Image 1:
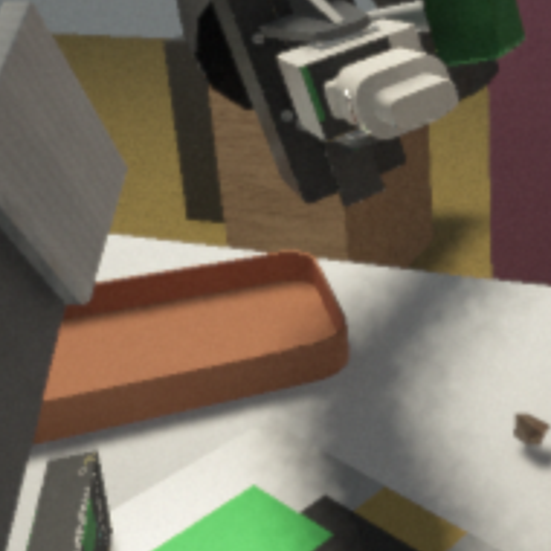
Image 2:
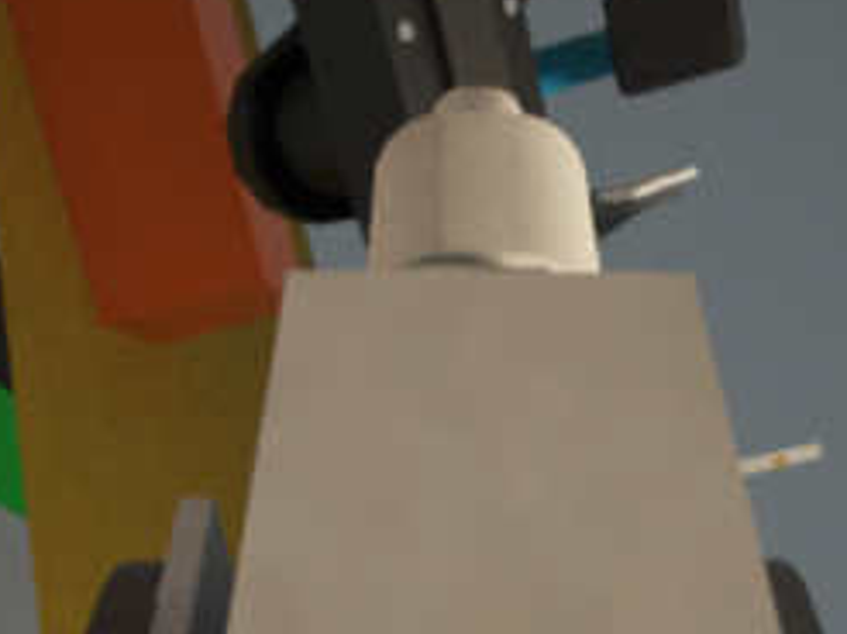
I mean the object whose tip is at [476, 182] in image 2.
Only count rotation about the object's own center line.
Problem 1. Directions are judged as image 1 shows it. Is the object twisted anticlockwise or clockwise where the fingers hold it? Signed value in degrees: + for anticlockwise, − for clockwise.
0
